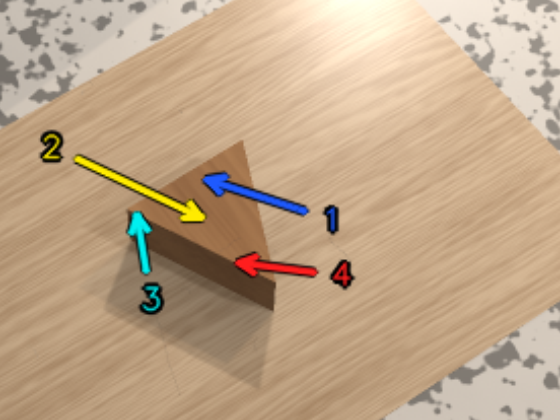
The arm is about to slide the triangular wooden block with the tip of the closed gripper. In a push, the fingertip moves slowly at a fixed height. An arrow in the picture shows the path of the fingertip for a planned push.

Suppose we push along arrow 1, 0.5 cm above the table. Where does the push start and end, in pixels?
From [304, 210] to [207, 179]

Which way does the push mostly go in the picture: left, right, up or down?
left

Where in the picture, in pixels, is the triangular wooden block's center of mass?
[214, 225]

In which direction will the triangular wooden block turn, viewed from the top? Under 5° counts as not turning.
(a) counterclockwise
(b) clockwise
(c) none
a
